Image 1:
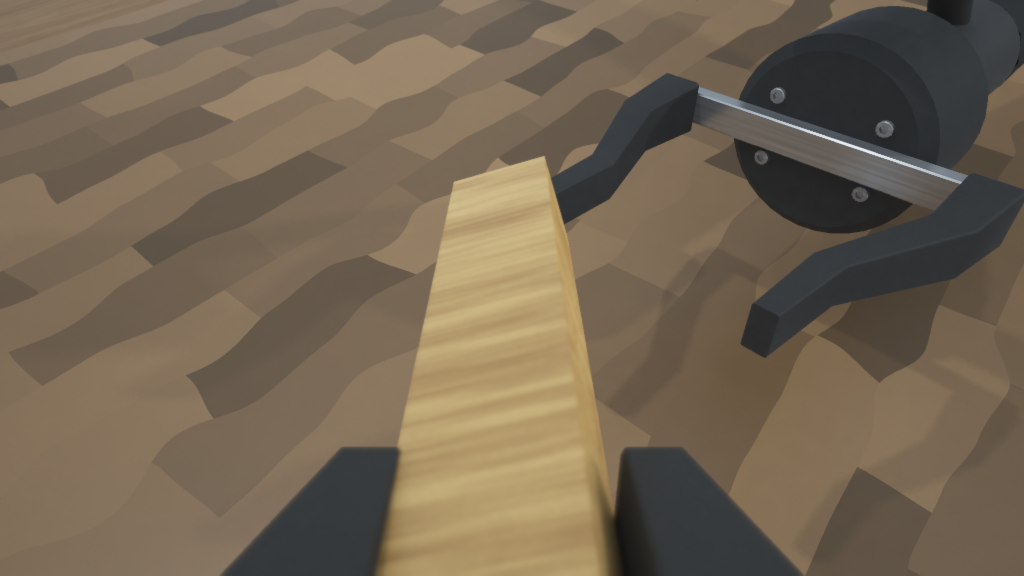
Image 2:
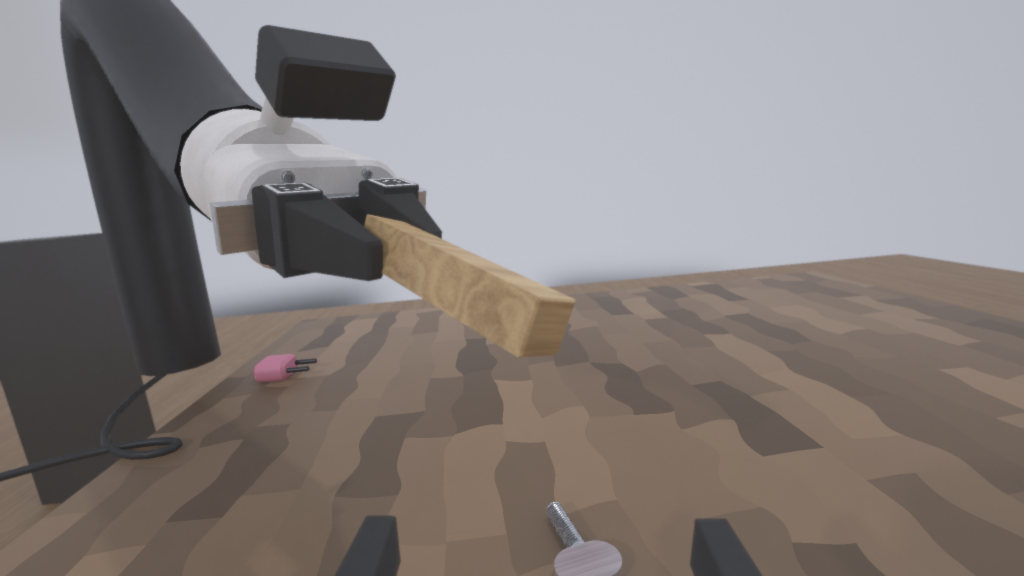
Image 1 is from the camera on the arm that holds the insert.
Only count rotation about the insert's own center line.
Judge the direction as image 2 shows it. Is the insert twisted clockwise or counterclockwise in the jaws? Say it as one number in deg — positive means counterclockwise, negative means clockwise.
-17

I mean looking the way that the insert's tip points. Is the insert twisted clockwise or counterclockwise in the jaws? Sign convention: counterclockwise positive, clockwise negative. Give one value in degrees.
+17

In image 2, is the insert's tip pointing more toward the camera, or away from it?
toward

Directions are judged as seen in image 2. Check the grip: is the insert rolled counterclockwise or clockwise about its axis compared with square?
clockwise
